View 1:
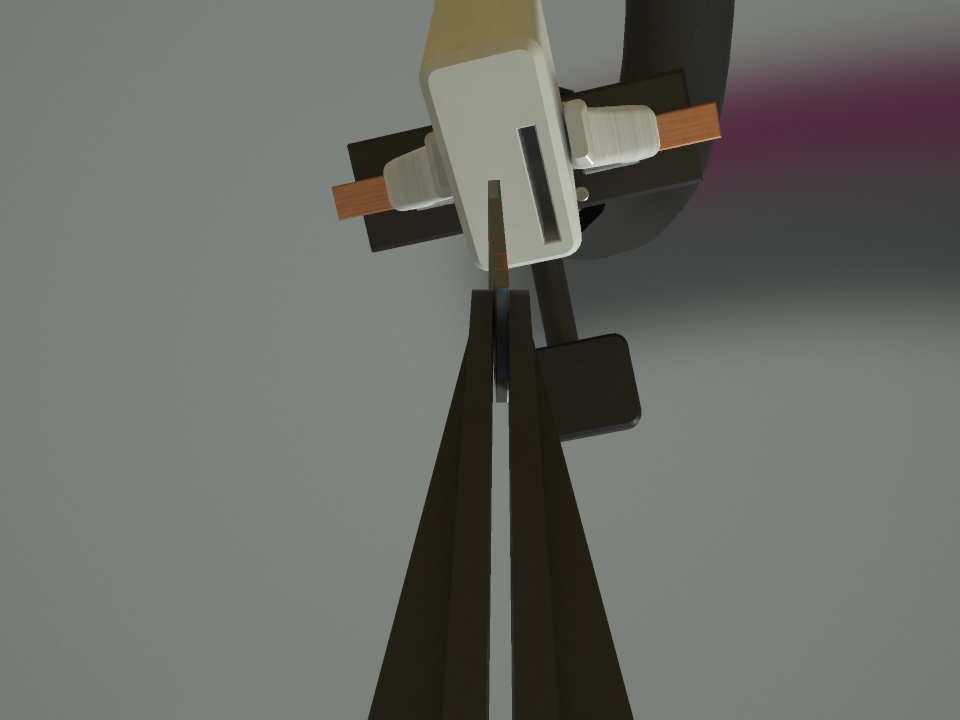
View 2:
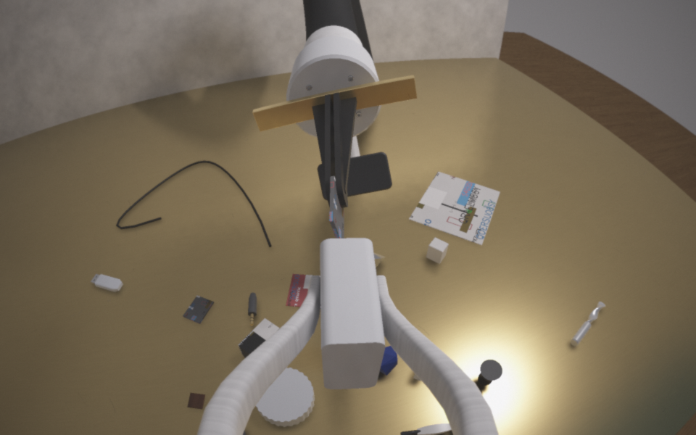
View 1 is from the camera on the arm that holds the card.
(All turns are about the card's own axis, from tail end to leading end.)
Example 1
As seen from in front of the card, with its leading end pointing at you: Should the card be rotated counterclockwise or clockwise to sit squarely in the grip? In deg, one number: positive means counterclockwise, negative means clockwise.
0
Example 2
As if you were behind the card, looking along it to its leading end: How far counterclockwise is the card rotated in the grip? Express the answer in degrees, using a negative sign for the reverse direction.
0
